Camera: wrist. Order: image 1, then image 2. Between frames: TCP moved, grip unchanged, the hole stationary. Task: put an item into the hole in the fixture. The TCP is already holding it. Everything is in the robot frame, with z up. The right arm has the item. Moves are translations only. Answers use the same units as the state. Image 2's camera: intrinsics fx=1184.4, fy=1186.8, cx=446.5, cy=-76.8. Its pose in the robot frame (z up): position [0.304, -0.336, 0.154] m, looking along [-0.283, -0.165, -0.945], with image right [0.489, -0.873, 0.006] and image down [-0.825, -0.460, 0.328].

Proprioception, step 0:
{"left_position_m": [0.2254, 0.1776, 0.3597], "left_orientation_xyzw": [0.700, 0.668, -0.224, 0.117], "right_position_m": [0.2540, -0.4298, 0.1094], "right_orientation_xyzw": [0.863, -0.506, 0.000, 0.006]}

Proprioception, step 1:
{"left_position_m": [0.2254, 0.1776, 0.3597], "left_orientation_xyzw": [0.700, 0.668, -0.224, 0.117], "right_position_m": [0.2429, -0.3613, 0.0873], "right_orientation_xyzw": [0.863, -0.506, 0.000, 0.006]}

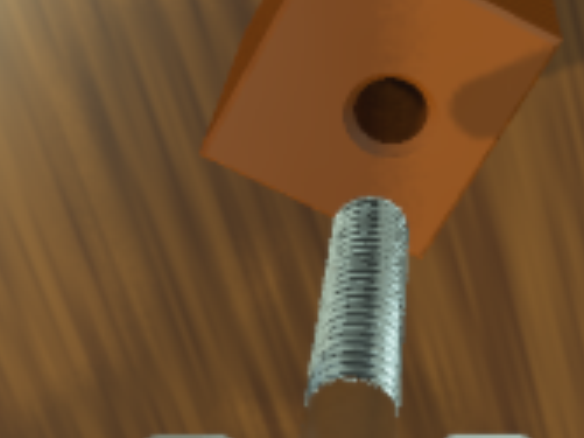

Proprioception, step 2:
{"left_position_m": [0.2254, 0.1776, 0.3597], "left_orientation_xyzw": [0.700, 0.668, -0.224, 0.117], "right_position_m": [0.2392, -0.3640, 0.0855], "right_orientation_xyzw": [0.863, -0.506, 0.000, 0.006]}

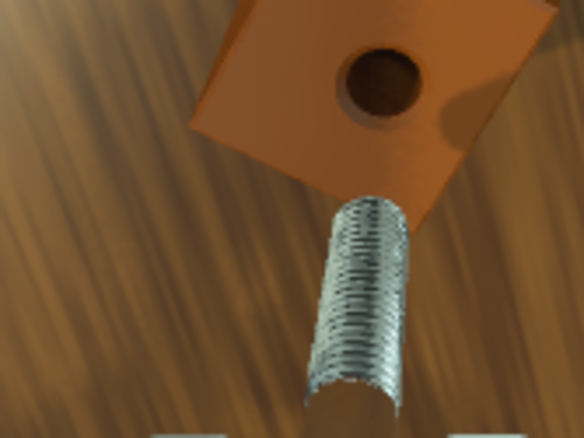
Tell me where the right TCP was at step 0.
[0.2540, -0.4298, 0.1094]
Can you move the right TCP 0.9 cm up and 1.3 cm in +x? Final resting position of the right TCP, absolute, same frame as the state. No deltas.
[0.2522, -0.3640, 0.0945]
